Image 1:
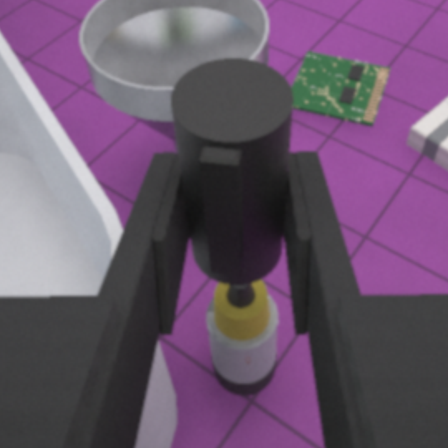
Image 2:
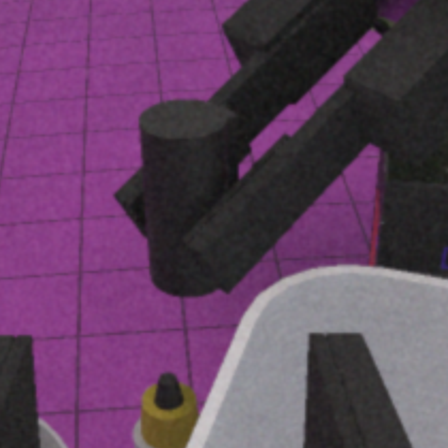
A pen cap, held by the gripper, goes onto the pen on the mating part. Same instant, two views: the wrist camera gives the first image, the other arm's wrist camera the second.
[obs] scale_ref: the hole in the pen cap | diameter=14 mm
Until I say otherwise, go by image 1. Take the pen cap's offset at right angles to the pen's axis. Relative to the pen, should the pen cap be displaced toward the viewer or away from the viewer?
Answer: Away from the viewer
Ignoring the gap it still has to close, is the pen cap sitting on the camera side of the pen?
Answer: Yes
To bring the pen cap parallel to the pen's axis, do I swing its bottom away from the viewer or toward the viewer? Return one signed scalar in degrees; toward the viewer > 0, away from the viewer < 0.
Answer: 0.1
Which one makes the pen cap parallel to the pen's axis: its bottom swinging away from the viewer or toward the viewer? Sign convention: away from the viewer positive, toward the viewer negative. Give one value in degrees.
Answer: -0.1
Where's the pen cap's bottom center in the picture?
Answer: (237, 246)
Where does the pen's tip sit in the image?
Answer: (240, 280)
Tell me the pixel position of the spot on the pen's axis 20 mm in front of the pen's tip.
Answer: (237, 228)
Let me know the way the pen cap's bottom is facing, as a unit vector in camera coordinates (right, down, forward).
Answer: [0.01, 0.62, 0.78]
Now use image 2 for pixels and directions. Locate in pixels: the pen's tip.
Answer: (167, 378)
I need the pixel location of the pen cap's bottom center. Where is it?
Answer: (189, 274)
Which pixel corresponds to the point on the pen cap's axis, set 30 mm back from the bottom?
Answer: (184, 144)
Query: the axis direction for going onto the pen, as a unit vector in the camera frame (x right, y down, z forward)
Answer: [0.03, 0.72, 0.69]
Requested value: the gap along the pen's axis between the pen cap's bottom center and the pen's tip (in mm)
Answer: 24.4 mm
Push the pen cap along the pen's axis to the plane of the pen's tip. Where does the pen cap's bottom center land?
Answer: (192, 363)
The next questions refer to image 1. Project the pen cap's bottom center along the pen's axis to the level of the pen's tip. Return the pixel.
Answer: (240, 310)
